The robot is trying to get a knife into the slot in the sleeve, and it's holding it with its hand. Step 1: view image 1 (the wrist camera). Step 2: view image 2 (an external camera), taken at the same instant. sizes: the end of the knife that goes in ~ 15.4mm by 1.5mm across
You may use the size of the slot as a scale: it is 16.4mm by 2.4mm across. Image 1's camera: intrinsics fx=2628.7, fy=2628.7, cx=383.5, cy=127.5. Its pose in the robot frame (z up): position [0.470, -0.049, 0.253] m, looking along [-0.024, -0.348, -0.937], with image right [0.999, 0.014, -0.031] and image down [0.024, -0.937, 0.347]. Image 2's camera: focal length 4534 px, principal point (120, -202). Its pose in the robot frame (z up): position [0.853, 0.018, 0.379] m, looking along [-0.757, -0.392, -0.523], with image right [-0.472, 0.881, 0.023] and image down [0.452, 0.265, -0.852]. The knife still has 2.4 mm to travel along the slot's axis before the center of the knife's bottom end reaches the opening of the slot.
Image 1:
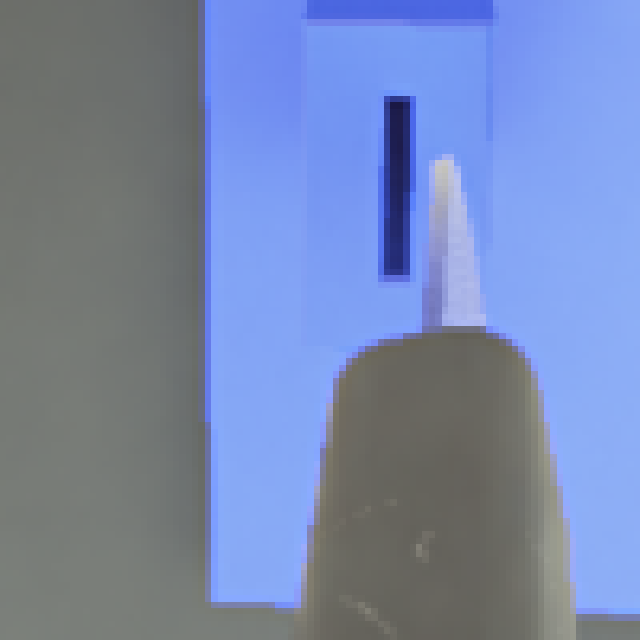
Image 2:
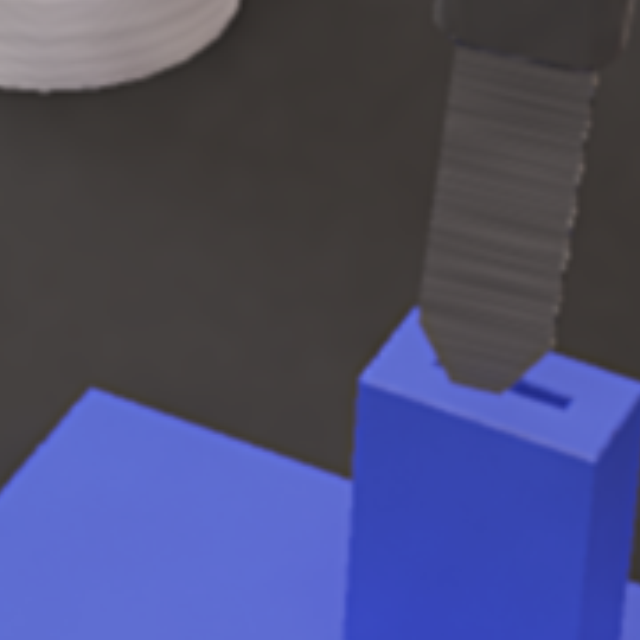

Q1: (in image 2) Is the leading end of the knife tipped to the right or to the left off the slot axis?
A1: Left
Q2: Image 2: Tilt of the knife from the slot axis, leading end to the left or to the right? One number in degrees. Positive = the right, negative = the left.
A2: -3.1
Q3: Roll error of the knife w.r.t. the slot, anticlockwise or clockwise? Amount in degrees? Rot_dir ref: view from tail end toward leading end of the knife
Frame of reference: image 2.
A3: 12.3 degrees anticlockwise
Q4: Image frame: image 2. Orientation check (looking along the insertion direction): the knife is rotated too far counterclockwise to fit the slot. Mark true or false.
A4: True
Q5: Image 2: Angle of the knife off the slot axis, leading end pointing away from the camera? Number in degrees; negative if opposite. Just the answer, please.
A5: 0.5
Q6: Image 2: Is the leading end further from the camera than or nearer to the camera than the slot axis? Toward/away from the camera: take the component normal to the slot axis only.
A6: Nearer
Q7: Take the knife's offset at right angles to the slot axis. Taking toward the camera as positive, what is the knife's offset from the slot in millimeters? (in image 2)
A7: 4.8 mm
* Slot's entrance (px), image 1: (396, 190)
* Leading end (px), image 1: (462, 215)
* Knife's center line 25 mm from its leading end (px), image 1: (458, 326)
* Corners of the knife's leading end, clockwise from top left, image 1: (451, 183), (460, 181), (474, 248), (465, 249)
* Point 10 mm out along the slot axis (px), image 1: (393, 236)
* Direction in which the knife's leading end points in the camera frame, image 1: [0.04, -0.30, 0.95]
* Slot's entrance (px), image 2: (503, 380)
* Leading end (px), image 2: (475, 388)
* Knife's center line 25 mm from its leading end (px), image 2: (502, 215)
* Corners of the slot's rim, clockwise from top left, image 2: (443, 352), (573, 397), (565, 409), (434, 364)
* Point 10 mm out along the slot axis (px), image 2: (509, 312)
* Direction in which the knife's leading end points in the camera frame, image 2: [-0.08, 0.84, 0.53]
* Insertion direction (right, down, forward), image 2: [-0.02, 0.85, 0.52]
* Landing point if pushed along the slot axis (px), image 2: (474, 404)
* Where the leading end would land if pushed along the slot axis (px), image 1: (463, 205)
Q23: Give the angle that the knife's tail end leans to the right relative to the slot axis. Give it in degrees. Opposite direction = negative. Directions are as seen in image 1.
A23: -0.8
